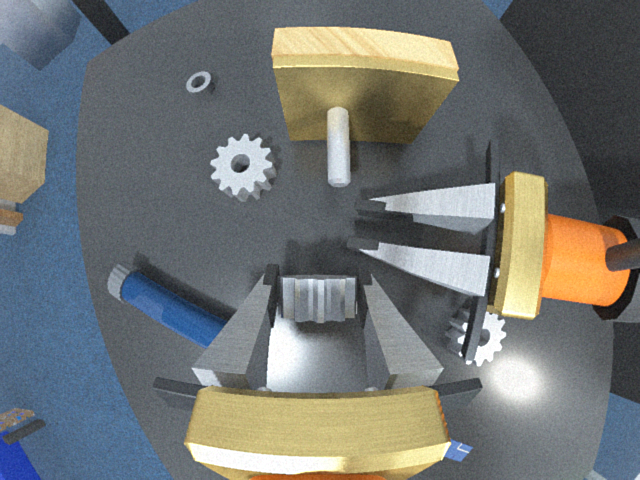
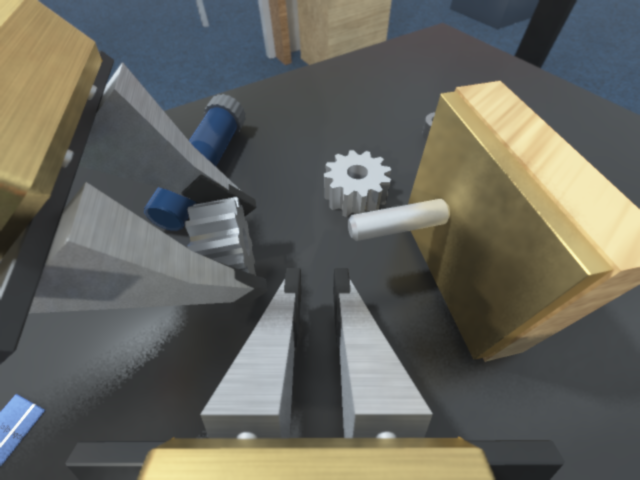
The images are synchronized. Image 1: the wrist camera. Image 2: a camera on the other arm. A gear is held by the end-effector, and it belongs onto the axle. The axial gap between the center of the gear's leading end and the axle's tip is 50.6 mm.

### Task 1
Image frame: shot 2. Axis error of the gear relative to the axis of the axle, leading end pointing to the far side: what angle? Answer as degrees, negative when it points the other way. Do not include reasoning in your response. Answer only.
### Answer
-1

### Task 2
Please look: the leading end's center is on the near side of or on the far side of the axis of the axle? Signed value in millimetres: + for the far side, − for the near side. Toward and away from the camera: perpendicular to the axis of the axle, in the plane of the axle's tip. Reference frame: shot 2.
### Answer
15

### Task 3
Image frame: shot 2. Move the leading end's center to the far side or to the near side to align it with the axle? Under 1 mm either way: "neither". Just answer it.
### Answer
near side

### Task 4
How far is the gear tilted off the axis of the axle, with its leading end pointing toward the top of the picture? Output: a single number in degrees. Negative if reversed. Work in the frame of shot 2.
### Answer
0
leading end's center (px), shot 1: (317, 276)
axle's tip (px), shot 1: (339, 185)
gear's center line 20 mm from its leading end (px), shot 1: (317, 311)
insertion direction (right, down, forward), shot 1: [0.00, -1.00, 0.08]
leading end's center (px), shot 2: (246, 241)
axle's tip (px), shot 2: (350, 228)
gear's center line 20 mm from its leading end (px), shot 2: (206, 249)
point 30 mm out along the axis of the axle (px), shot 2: (287, 240)
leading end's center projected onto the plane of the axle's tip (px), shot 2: (343, 223)
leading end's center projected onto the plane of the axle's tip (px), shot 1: (318, 189)
